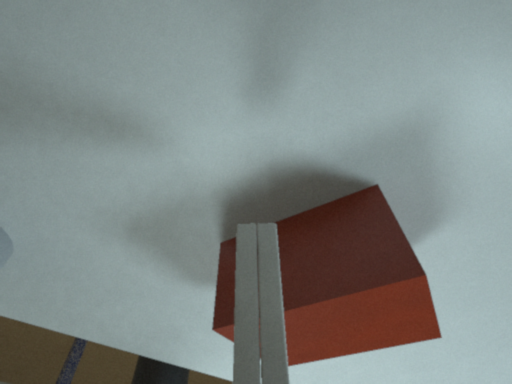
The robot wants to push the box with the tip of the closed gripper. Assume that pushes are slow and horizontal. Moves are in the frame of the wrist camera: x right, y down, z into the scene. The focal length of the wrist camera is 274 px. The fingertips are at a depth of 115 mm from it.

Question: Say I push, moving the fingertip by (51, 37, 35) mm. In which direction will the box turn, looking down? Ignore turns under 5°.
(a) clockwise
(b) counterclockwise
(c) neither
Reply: a

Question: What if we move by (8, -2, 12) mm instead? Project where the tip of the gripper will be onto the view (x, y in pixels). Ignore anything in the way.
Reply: (273, 224)

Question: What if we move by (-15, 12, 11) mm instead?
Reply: (223, 254)
